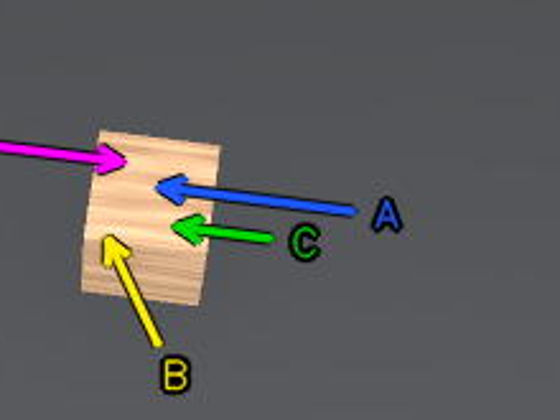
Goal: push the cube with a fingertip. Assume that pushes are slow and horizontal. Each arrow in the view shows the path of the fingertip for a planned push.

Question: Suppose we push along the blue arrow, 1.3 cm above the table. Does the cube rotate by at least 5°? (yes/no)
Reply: yes
